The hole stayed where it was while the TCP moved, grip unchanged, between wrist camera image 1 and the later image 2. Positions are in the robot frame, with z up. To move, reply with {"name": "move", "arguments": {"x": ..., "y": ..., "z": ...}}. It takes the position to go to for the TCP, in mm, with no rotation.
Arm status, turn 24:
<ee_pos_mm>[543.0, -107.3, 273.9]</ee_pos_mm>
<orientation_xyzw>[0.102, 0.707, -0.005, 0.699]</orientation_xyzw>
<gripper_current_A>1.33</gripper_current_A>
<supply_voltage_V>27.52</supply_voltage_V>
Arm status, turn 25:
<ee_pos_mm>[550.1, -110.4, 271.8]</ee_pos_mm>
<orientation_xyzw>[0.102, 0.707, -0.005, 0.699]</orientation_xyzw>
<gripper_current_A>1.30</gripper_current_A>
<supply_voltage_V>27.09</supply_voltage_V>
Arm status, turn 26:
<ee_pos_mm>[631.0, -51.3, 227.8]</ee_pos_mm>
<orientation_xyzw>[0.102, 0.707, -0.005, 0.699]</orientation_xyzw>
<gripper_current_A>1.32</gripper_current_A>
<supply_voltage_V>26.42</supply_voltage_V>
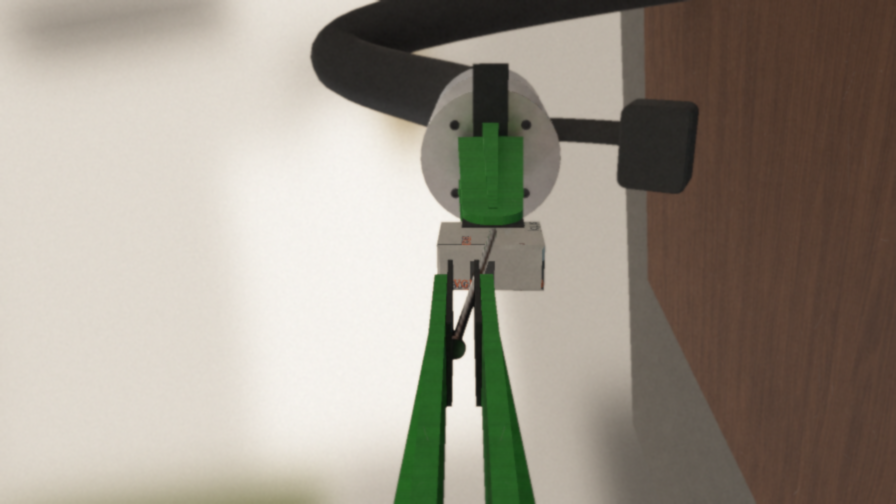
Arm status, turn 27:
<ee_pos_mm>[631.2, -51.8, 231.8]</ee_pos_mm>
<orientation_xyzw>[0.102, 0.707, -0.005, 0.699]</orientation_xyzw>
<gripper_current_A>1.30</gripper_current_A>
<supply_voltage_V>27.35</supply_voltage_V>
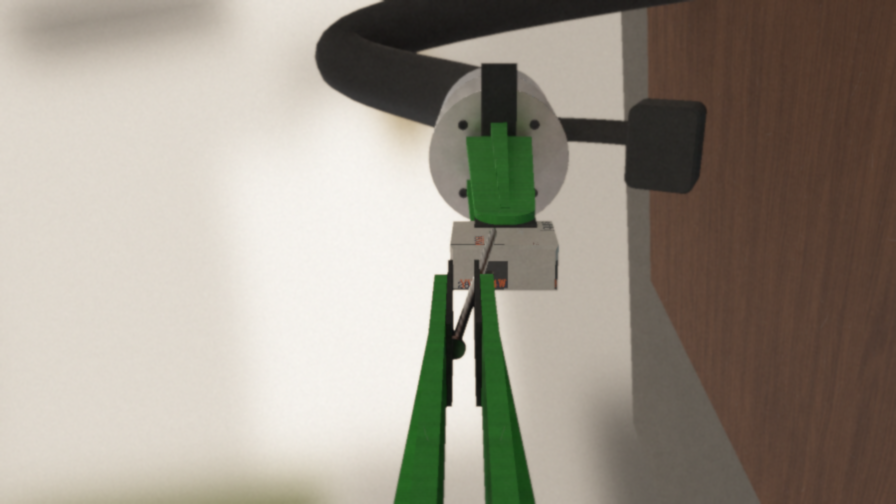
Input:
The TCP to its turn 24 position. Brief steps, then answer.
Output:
Now at [631.2, -51.8, 231.8]
Move by [-88.2, -55.5, 42.1]
x: 631.2 - 88.2 = 543.0
y: -51.8 - 55.5 = -107.3
z: 231.8 + 42.1 = 273.9
Answer: {"name": "move", "arguments": {"x": 543.0, "y": -107.3, "z": 273.9}}
